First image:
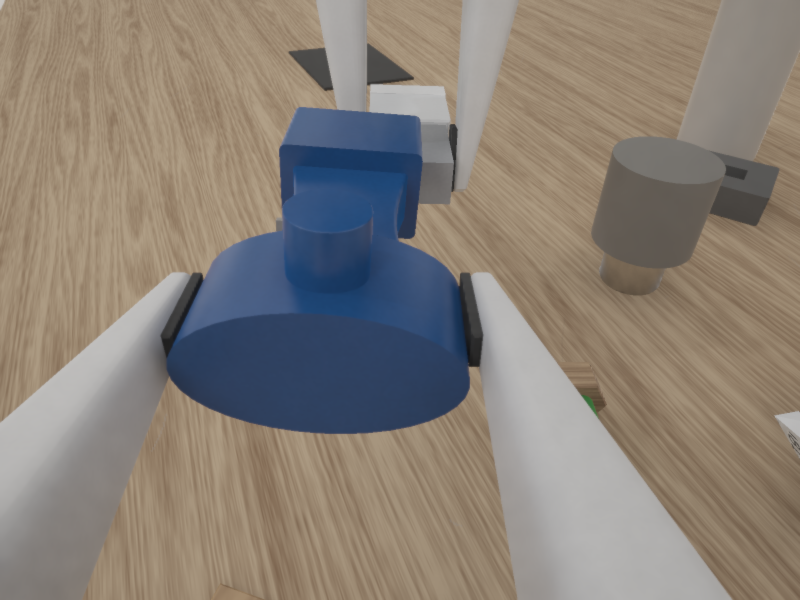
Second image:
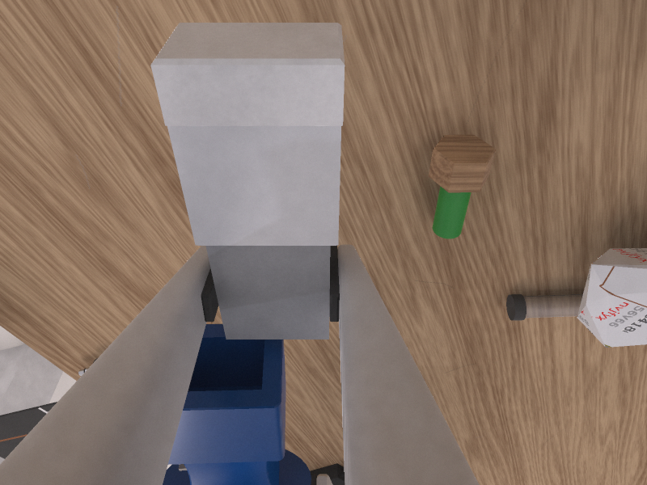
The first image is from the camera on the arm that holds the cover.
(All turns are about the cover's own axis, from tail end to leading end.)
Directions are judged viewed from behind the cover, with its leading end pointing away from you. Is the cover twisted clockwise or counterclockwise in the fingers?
clockwise
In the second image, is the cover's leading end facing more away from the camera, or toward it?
toward
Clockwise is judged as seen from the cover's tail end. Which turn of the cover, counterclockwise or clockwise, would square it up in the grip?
counterclockwise
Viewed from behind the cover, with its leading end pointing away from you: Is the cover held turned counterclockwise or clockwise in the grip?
clockwise
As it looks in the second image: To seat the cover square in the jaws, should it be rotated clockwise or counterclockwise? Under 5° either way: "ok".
ok
